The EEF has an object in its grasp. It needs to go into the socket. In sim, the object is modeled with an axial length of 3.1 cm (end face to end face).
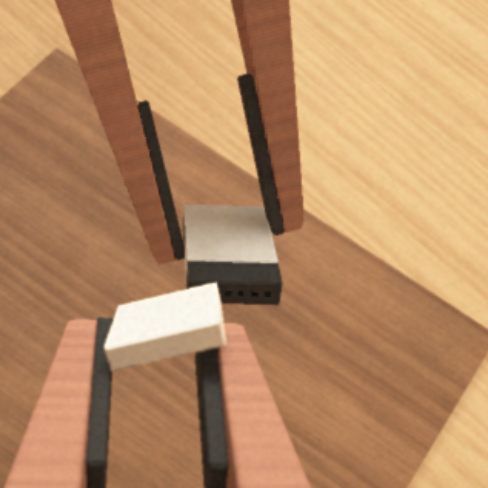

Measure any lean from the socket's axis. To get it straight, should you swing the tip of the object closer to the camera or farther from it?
closer

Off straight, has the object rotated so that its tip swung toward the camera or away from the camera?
Away from the camera

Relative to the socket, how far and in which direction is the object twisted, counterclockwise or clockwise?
It's twisted 16.6° counterclockwise.

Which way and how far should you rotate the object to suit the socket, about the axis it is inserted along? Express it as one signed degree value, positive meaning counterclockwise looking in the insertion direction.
-16.6°

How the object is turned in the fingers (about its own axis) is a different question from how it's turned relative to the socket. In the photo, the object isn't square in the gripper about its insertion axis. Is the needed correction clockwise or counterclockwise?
Clockwise

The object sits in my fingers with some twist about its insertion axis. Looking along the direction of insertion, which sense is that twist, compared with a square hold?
Counterclockwise

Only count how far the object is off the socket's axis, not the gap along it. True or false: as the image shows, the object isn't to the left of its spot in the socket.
False

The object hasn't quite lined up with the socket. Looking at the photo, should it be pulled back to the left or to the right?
It should be pulled back to the right.

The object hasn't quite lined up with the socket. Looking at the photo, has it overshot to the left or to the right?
It has overshot to the left.

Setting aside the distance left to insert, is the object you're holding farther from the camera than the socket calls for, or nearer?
Nearer
